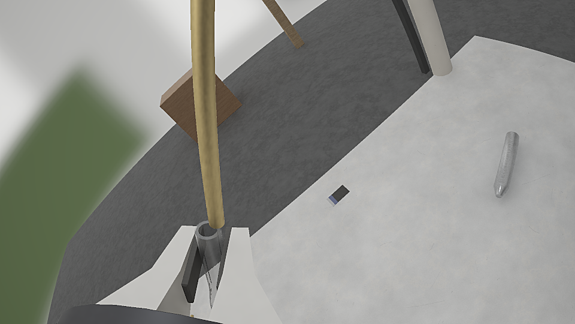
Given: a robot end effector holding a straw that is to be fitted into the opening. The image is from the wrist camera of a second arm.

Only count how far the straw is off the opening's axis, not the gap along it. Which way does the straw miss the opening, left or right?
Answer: right
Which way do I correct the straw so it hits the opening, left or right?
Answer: left
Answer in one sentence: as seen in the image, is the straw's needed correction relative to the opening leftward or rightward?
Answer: Its needed correction is leftward.
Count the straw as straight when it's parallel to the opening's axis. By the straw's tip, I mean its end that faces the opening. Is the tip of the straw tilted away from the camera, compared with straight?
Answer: Yes
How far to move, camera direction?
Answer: 2.0 mm toward the camera.
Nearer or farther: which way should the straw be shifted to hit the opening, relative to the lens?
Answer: Nearer
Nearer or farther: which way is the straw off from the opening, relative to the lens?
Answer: Farther
